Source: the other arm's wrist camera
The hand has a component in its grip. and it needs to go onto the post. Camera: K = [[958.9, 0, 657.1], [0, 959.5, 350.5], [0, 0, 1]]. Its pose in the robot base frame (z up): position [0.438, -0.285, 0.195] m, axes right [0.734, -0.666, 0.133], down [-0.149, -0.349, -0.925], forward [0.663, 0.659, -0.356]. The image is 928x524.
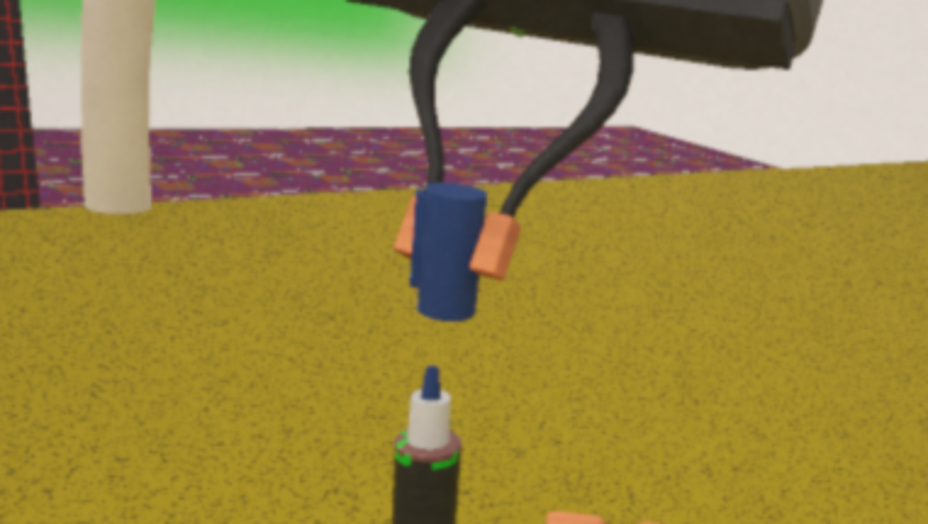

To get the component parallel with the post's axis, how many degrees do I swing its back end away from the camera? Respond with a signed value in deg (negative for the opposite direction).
2
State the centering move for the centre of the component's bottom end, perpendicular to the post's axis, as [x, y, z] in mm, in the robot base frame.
[-2.3, 1.4, 0.0]
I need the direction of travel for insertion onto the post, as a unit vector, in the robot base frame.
[0.00, 0.00, -1.00]
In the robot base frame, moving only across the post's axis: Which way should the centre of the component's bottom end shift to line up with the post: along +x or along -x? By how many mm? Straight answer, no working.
-x, 2.3 mm
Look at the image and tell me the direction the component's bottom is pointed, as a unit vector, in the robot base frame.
[-0.01, 0.04, -1.00]
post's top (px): (432, 367)
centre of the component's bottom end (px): (446, 311)
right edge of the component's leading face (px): (475, 313)
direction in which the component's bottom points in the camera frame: [-0.16, 0.91, 0.38]
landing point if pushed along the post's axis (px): (443, 368)
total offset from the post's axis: 2.7 mm
